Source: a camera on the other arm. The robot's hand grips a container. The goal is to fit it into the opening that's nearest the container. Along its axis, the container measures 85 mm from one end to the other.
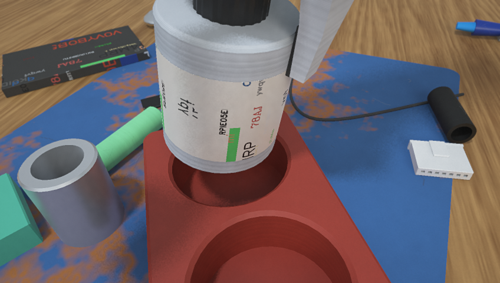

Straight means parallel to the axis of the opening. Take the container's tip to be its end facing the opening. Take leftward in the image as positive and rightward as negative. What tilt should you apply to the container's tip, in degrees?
-9.0°
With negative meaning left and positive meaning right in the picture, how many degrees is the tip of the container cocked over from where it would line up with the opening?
-9.0°
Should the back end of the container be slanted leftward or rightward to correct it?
It should be slanted leftward.
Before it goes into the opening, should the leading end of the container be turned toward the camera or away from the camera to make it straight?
toward
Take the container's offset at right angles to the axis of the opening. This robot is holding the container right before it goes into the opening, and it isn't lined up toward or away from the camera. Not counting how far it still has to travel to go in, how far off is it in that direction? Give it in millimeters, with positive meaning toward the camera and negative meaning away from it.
-9.4 mm
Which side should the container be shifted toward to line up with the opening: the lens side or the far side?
the lens side
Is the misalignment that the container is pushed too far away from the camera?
Yes
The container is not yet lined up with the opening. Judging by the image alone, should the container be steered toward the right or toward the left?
Toward the right
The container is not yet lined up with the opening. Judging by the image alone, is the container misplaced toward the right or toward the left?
Toward the left
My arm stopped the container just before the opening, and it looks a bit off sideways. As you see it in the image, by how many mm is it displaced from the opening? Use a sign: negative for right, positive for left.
+3.4 mm
